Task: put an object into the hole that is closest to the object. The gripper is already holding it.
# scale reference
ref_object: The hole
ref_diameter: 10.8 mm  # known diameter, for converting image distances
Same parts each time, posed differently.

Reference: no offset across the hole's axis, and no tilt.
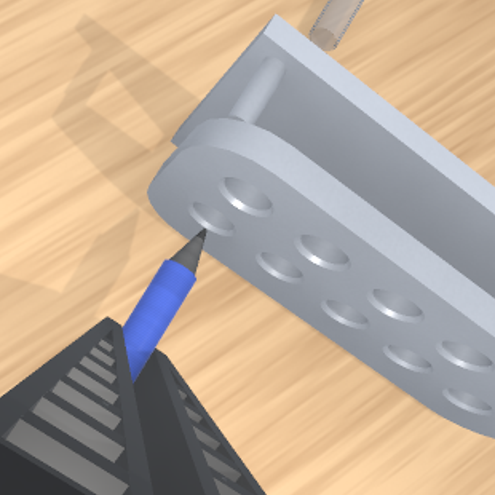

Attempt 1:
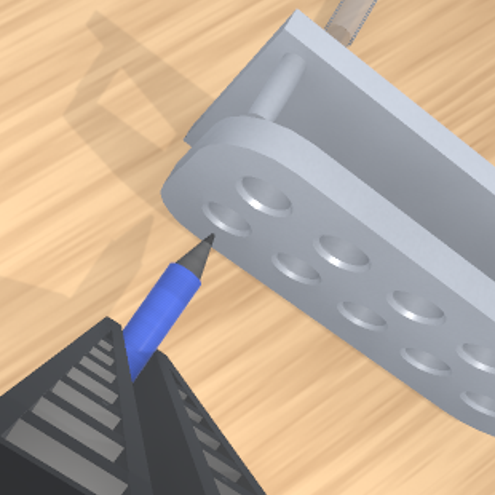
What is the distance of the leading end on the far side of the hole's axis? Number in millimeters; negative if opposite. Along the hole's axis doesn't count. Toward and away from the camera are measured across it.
2.7

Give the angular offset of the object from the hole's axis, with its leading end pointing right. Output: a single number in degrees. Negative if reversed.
3.4

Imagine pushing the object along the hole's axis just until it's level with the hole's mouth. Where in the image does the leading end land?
[221, 221]

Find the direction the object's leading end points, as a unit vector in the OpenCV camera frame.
[0.57, -0.81, 0.13]

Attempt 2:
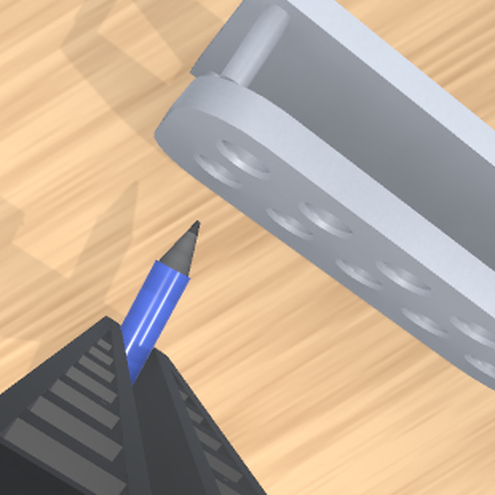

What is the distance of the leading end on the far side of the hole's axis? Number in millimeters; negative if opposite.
-1.1

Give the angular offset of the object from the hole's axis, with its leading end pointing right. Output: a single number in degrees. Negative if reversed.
-5.8

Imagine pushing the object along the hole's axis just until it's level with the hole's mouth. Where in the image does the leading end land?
[228, 177]

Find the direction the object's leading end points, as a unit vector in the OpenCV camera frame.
[0.47, -0.87, -0.16]

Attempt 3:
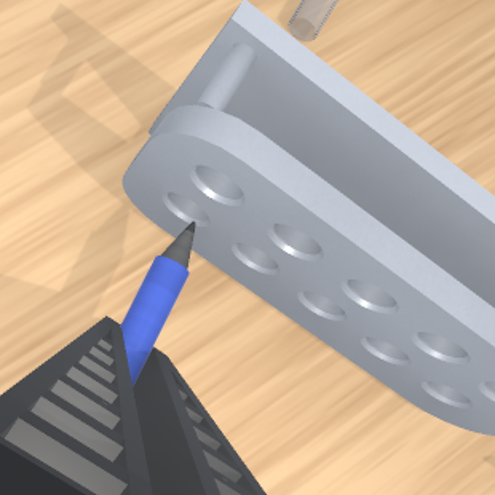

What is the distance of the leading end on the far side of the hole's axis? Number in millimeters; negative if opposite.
0.5

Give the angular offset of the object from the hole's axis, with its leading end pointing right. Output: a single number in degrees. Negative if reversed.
-4.9

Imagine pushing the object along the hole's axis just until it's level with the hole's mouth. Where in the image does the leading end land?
[196, 217]

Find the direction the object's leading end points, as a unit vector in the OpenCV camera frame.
[0.45, -0.89, 0.12]

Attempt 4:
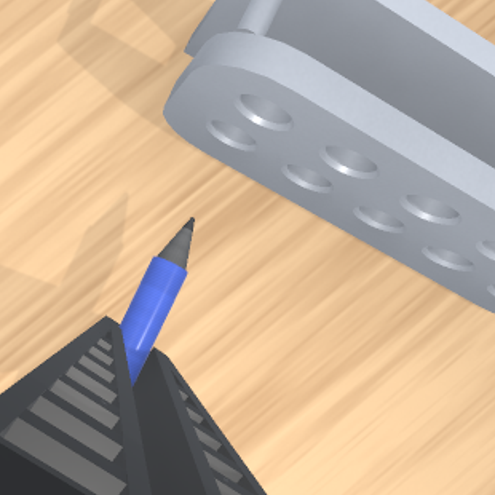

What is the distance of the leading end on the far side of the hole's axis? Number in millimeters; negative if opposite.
0.0

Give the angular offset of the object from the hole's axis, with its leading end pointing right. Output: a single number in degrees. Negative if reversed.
-0.2

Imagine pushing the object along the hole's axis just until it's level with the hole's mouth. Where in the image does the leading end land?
[232, 136]

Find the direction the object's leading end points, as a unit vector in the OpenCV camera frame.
[0.44, -0.90, -0.02]

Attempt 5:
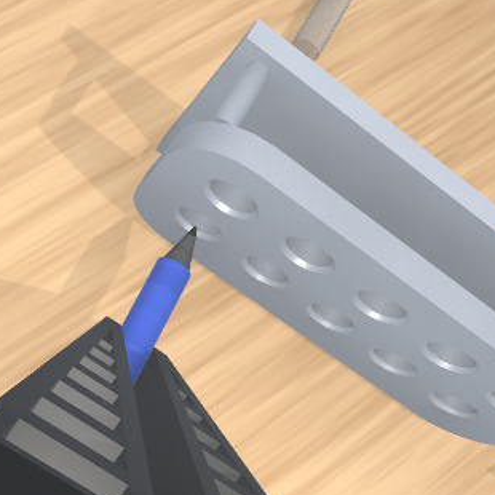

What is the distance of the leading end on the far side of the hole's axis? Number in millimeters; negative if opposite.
1.5

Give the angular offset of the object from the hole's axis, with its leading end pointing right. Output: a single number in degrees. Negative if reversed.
-3.1

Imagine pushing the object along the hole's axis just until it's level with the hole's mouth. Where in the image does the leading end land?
[196, 226]

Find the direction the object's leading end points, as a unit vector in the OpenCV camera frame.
[0.46, -0.86, 0.23]

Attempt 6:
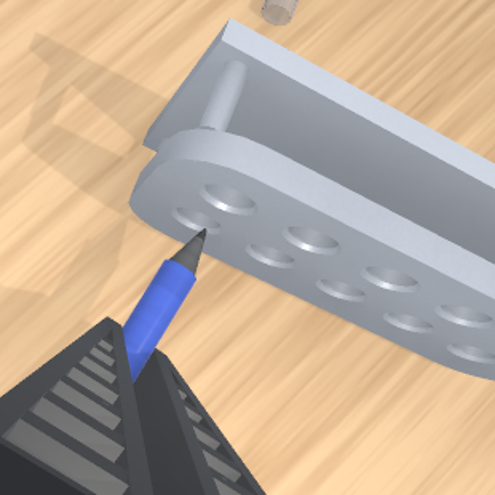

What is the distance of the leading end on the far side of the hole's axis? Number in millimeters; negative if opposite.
-1.6

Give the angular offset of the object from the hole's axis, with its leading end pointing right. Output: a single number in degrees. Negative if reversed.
9.5

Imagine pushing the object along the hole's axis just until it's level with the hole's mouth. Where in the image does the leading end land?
[207, 223]

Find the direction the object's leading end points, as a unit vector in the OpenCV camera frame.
[0.52, -0.84, 0.14]

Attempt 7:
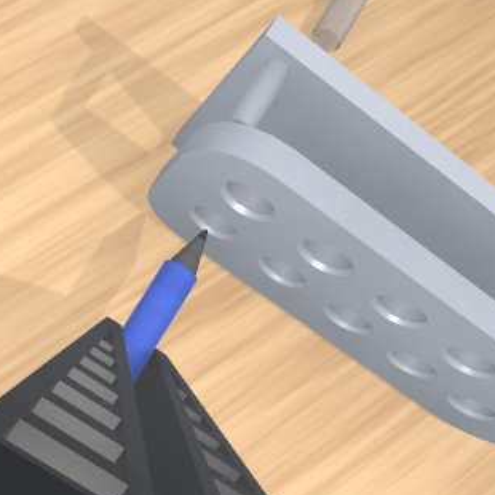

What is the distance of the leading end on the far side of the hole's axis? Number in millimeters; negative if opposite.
2.2

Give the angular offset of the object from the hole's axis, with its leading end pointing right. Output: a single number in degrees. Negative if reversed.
0.4

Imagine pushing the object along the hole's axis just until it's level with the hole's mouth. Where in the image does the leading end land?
[209, 225]

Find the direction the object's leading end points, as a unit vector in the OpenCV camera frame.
[0.53, -0.84, 0.14]
